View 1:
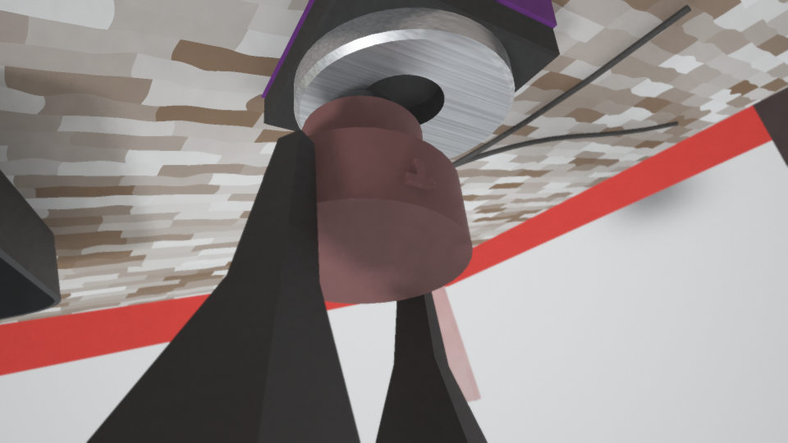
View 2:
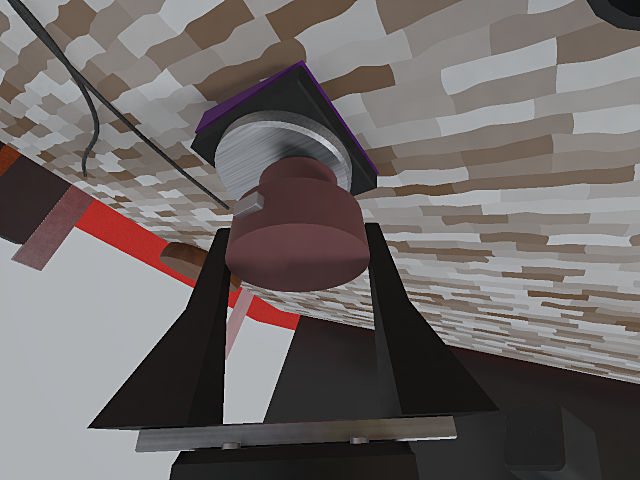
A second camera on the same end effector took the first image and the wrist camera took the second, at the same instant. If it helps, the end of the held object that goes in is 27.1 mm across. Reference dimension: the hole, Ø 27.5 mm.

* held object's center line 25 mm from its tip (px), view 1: [362, 184]
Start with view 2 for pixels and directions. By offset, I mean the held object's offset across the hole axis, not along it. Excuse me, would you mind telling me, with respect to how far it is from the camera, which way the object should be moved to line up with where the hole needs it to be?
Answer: Farther from the camera
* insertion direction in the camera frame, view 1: [-0.08, -0.91, 0.40]
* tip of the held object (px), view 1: [362, 120]
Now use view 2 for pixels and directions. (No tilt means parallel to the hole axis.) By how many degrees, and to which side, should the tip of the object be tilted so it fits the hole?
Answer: 9° to the right
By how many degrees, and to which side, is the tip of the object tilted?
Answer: 9° to the left
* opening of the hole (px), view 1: [401, 104]
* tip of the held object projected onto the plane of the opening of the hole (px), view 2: [299, 168]
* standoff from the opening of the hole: 3.6 mm
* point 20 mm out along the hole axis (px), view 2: [288, 215]
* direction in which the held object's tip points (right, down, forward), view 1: [-0.04, -0.85, 0.53]
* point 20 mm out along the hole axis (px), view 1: [407, 158]
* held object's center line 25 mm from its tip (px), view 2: [298, 214]
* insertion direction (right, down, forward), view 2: [0.11, -0.83, 0.55]
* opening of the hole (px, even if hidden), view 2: [295, 185]
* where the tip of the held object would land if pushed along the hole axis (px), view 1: [361, 111]
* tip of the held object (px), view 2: [298, 173]
